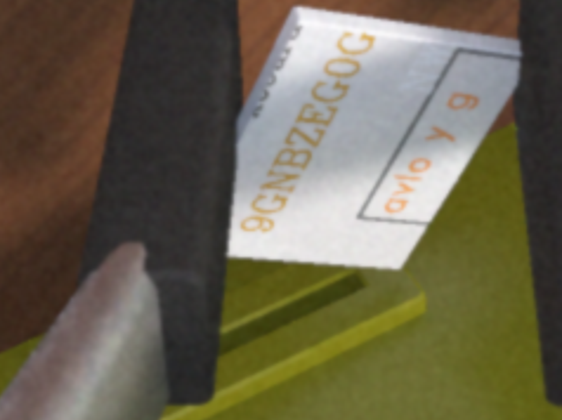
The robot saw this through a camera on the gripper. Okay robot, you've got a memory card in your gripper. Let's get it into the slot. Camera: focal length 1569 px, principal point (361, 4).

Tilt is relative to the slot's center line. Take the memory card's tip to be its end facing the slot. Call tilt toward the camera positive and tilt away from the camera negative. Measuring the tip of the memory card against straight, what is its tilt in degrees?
-7°
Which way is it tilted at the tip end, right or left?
left
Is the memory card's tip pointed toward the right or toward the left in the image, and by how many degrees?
Toward the left, 28°
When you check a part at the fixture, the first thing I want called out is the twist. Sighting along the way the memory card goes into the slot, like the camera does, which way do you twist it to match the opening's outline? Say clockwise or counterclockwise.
counterclockwise
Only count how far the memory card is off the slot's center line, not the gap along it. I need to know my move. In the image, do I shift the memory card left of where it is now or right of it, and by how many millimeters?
Left of it, 5 mm
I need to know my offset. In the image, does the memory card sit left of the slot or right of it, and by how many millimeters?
Right of it, 5 mm
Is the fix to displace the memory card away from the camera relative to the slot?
No
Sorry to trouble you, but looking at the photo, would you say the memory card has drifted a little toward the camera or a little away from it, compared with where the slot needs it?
away
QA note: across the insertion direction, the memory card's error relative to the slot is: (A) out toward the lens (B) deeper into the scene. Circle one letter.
B
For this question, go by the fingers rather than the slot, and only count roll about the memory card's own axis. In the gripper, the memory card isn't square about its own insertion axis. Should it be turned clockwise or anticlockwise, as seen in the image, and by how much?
clockwise, 14°
